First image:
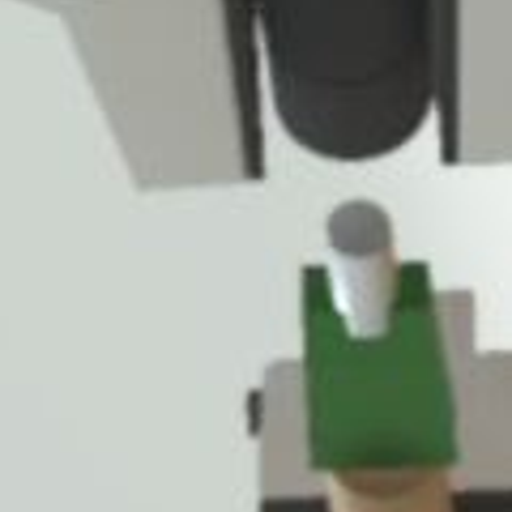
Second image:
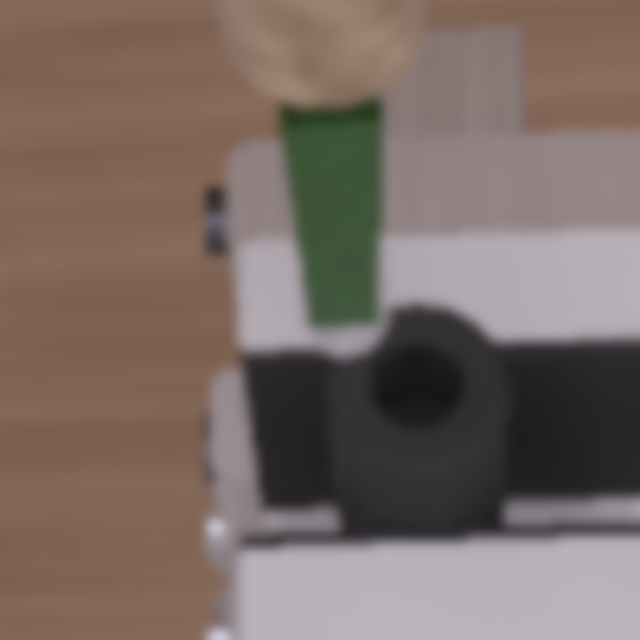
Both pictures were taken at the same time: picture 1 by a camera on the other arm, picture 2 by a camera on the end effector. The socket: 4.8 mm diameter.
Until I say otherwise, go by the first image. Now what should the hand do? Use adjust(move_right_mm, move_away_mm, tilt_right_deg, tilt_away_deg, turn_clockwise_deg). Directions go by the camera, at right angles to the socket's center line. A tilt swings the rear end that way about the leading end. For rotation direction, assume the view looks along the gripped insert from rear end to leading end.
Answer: adjust(0.7, 3.5, 0, 0, 0)
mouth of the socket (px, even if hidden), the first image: (354, 93)
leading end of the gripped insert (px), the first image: (358, 228)
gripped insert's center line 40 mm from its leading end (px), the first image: (387, 474)
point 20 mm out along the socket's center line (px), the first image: (371, 246)
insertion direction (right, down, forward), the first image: [0.00, -0.51, -0.86]
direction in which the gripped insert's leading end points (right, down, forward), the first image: [0.00, -0.51, -0.86]
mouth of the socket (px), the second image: (417, 383)
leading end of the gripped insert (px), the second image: (344, 317)
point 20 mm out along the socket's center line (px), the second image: (412, 225)
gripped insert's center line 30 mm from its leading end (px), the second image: (325, 47)
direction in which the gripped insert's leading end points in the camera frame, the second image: [-0.03, 0.51, 0.86]
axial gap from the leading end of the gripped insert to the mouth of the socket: 1.03 cm
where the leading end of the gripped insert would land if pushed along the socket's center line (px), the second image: (350, 395)
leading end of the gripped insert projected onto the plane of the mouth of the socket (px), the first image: (348, 147)

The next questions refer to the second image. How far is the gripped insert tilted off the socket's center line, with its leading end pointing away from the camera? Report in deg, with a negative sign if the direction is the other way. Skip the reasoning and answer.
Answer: 0.0

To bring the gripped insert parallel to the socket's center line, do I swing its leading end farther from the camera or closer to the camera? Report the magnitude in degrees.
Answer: 0.0°
